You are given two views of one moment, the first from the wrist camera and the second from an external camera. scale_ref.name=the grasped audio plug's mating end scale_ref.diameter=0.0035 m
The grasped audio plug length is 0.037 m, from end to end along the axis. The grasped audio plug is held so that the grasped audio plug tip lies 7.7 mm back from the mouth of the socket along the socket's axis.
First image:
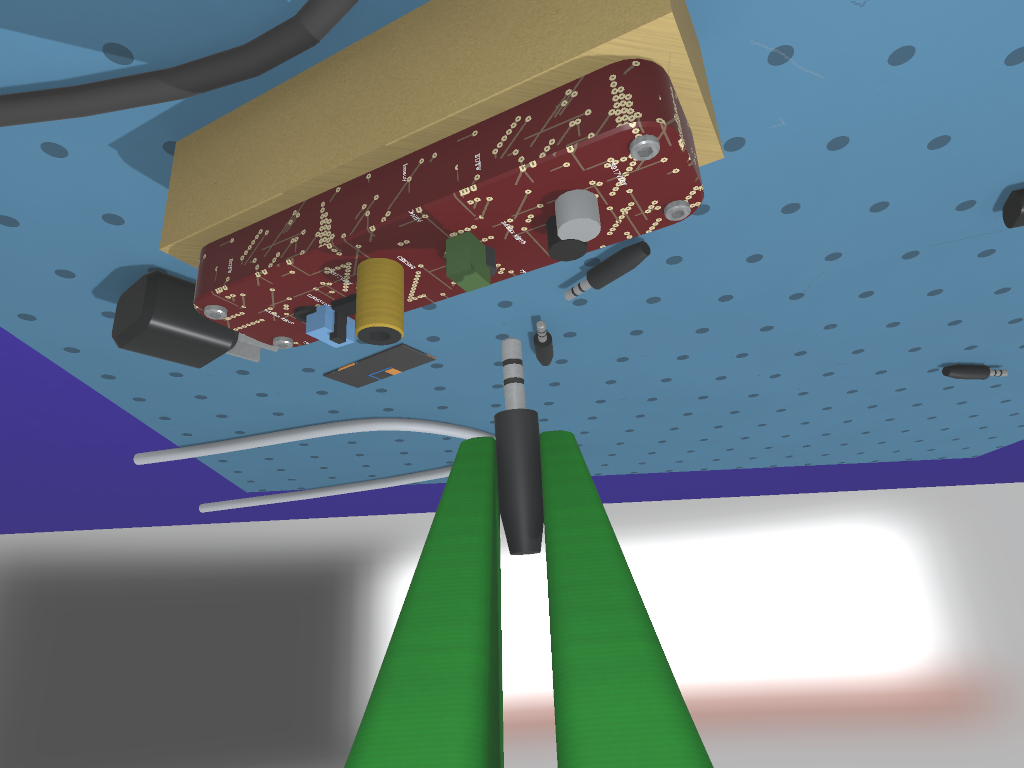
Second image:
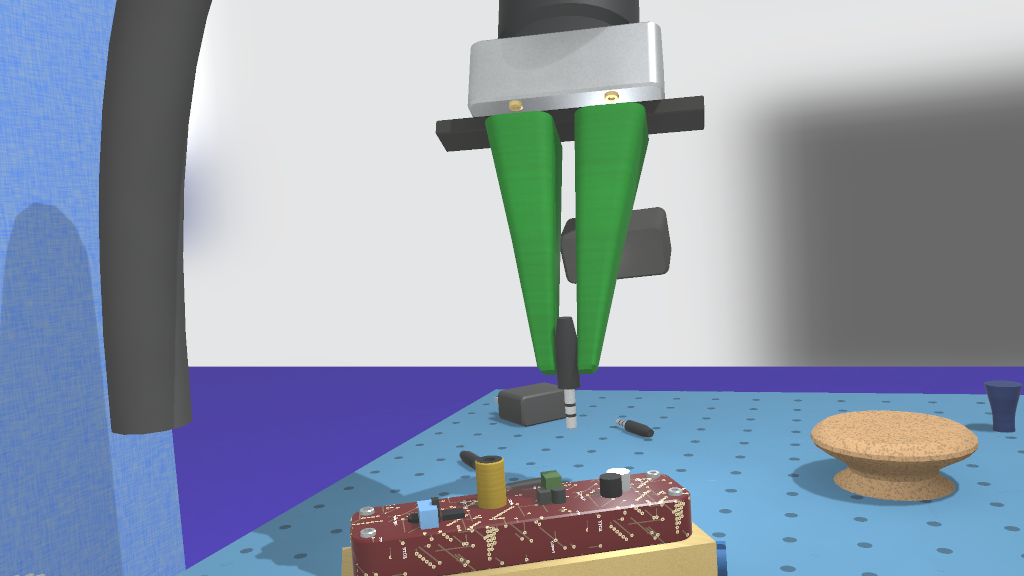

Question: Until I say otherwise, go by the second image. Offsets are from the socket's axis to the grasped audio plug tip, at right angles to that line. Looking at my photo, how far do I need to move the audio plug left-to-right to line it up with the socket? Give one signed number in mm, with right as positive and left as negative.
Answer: -27.7 mm
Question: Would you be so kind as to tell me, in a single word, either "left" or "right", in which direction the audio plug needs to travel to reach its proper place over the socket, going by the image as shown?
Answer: left
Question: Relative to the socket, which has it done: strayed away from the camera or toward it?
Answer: away
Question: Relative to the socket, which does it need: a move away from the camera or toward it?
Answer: toward
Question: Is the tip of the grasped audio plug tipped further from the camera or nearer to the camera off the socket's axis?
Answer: Further
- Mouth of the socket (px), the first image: [379, 336]
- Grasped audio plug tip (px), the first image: [511, 340]
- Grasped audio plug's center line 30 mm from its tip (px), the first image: [522, 509]
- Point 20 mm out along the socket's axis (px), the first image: [378, 432]
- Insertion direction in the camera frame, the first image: [-0.06, -0.93, 0.37]
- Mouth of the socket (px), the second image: [489, 459]
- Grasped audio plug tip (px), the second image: [571, 428]
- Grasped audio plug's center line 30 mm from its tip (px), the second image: [565, 338]
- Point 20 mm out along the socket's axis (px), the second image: [485, 399]
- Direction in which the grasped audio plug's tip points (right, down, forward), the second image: [0.07, 0.99, 0.11]
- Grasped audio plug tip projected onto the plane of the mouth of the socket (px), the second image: [573, 451]
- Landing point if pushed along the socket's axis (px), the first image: [508, 301]
